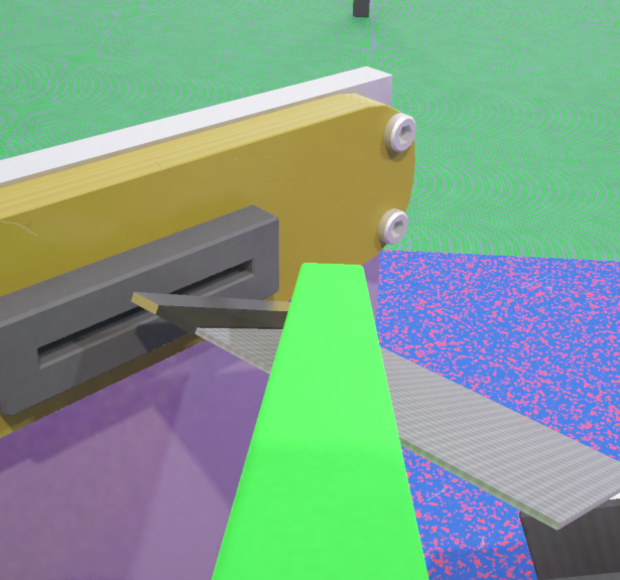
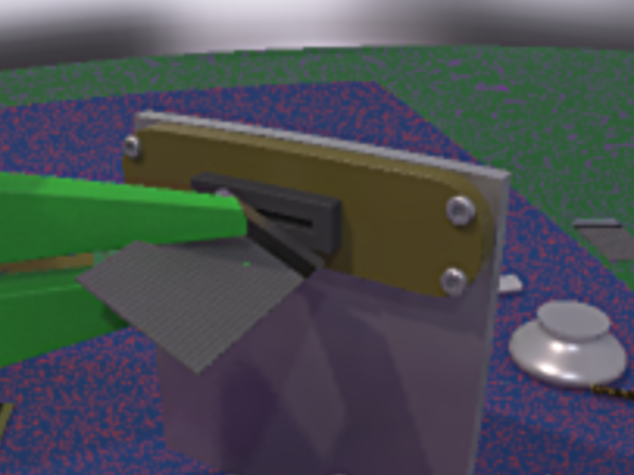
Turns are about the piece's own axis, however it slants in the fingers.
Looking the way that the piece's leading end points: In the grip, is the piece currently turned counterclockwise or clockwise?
clockwise
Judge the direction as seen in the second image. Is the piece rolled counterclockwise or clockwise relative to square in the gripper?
clockwise
